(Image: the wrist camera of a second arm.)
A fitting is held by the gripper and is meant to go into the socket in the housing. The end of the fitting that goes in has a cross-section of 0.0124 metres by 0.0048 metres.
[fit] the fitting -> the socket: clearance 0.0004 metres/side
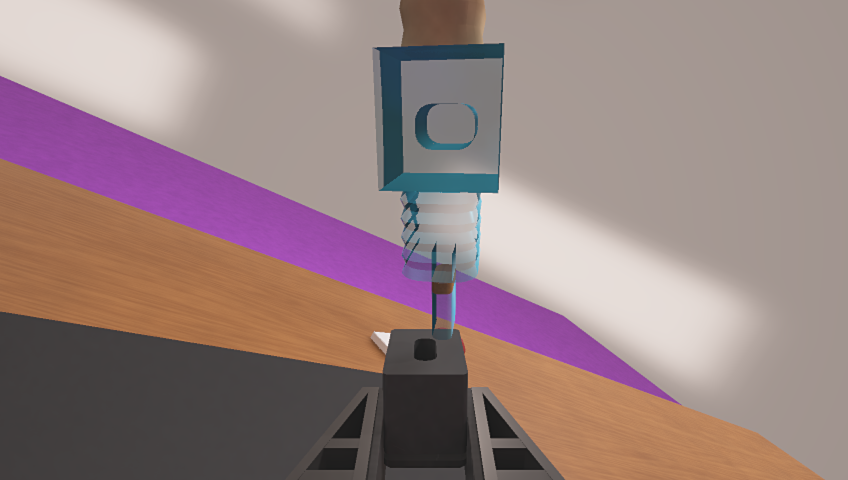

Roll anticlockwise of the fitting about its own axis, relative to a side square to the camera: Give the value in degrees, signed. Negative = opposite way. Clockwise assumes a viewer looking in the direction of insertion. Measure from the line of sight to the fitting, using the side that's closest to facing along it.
-6.5
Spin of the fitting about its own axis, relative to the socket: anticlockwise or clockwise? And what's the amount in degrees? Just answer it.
Clockwise, 9.0 deg
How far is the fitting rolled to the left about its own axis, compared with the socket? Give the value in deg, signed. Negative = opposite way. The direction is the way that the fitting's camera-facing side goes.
9.0
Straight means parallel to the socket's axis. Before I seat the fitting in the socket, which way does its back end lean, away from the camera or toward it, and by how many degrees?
Toward the camera, by 7.7 degrees.
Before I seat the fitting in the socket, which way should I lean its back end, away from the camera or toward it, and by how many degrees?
Away from the camera, by 7.7 degrees.
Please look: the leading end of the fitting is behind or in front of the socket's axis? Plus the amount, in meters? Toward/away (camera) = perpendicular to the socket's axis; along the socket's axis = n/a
Behind, 0.001 m
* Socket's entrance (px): (425, 348)
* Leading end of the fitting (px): (443, 327)
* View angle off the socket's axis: 66.0 deg
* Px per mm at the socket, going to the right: 4.0
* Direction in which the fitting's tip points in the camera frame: [0.01, 0.96, 0.29]
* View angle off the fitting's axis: 61.0 deg
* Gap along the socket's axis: 0.005 m
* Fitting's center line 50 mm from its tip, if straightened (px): (445, 120)
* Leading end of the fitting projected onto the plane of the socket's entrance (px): (443, 347)
